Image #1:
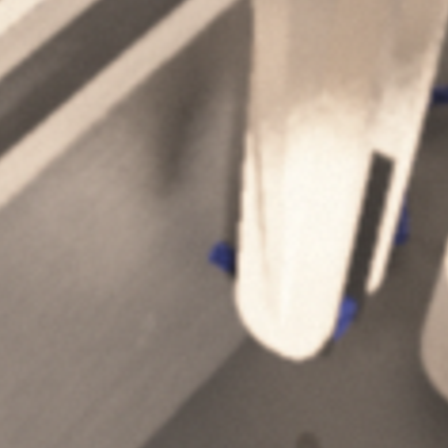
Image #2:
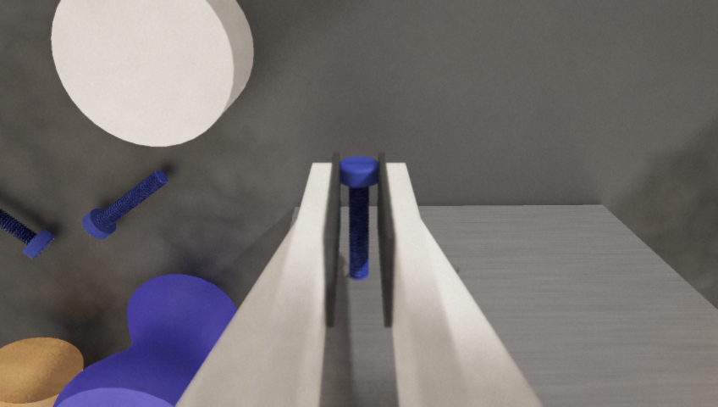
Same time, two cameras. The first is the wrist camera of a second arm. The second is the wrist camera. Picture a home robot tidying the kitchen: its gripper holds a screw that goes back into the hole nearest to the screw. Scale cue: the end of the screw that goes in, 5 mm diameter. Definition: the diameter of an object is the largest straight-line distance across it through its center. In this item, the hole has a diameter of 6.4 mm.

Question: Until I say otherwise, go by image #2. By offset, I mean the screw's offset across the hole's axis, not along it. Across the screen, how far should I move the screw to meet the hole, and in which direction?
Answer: 3 mm to the left
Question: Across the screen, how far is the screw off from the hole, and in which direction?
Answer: 3 mm to the right
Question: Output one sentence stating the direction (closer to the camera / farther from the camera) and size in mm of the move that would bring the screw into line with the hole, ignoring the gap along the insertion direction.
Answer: Move it 2 mm farther from the camera.
